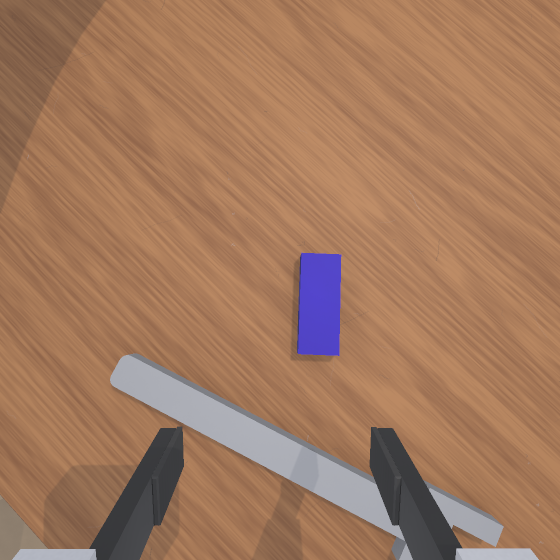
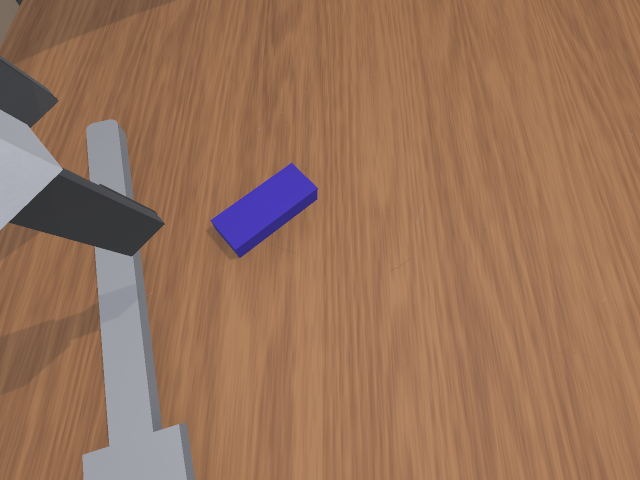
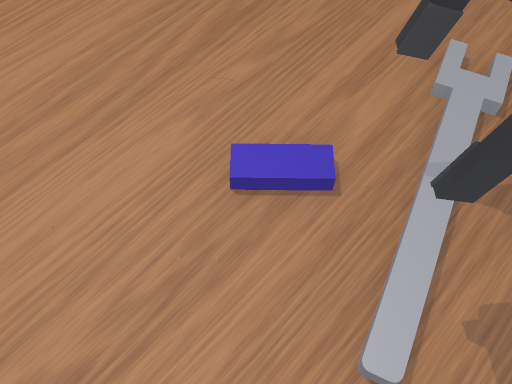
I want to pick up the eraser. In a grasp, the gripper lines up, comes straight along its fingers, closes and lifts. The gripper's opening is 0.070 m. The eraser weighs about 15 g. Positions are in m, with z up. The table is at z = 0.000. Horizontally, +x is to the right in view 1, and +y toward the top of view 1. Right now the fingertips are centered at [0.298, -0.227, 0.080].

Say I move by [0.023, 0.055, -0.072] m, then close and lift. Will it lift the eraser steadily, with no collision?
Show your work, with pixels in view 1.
Open fingertips: [257, 306] and [374, 307]
Their height above the table: 0.008 m
Way in: clear.
The fingers overlap it by 0.007 m from their tips.
Width at the pads: 0.023 m
Once gripped, the pads press on it head-on.
Weight: about 15 g
Center of mass: [318, 303]
The pads can hold that.
Answer: Yes.

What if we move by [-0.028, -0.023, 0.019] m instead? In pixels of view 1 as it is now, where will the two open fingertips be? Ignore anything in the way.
[77, 544] and [300, 544]

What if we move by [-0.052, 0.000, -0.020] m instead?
[74, 430] and [237, 430]

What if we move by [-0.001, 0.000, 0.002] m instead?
[179, 448] and [369, 448]

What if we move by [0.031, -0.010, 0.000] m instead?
[265, 474] and [453, 474]

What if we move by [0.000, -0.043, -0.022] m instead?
[193, 534] and [359, 534]

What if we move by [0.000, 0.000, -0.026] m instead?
[199, 425] and [354, 426]

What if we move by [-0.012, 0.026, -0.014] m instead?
[165, 369] and [330, 369]
